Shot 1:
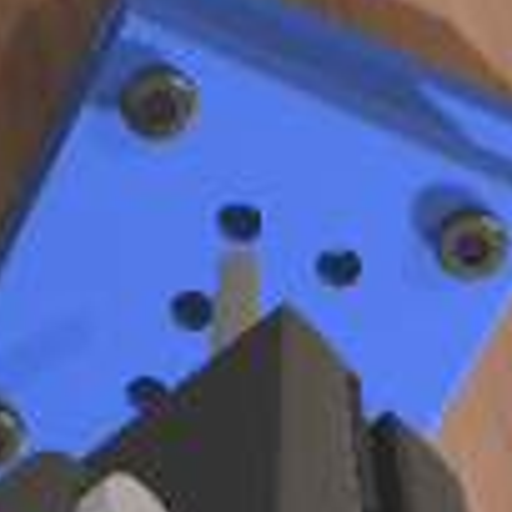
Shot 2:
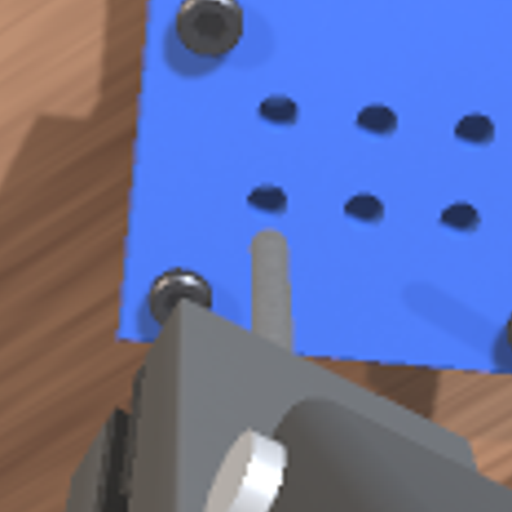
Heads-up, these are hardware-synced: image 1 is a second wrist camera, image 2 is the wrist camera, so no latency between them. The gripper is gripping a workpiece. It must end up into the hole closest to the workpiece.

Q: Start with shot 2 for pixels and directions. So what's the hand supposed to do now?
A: It's lined up and straight, so slide it straight in.
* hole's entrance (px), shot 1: [239, 223]
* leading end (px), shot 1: [237, 267]
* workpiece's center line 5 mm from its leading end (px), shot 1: [235, 299]
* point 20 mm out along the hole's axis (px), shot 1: [233, 349]
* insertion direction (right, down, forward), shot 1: [0.04, -0.33, 0.94]
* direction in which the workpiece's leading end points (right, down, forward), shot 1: [0.04, -0.33, 0.94]
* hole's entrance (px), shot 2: [267, 203]
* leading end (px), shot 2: [268, 244]
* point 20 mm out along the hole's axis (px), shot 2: [272, 319]
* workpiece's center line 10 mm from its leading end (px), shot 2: [271, 303]
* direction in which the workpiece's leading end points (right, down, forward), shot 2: [-0.01, -0.35, 0.94]
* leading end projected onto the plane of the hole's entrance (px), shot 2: [267, 203]
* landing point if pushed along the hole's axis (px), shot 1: [239, 223]
